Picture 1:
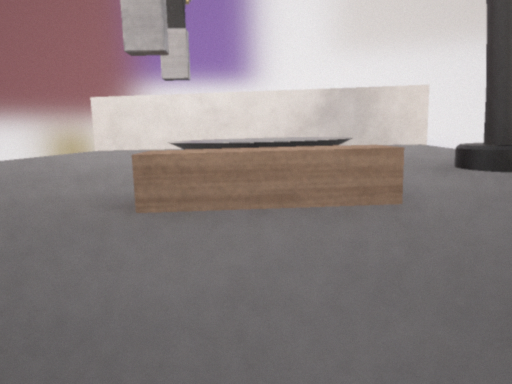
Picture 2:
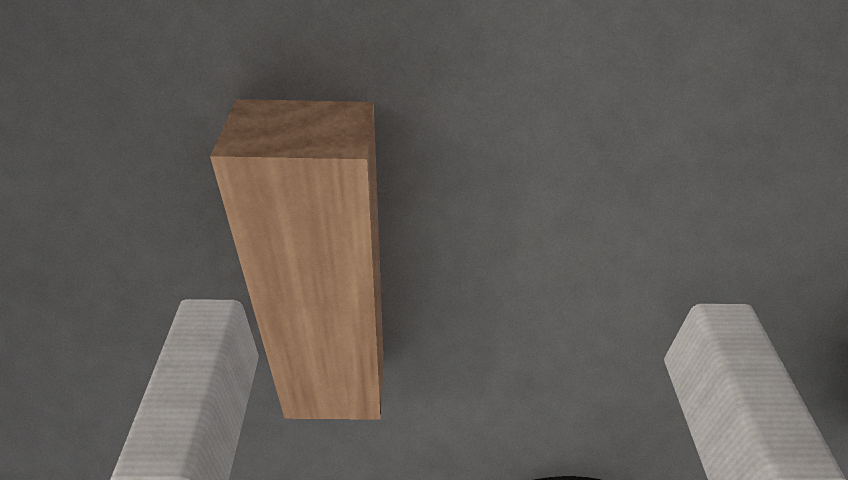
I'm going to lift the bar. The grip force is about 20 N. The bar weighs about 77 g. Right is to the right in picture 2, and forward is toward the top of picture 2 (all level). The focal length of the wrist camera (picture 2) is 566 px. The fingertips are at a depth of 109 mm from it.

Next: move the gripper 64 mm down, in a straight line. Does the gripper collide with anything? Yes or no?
Yes

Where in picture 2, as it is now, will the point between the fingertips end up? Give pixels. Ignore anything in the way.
(451, 144)

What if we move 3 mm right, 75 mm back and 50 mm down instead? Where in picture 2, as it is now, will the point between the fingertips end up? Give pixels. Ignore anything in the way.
(455, 346)

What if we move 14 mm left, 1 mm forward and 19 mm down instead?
(395, 258)
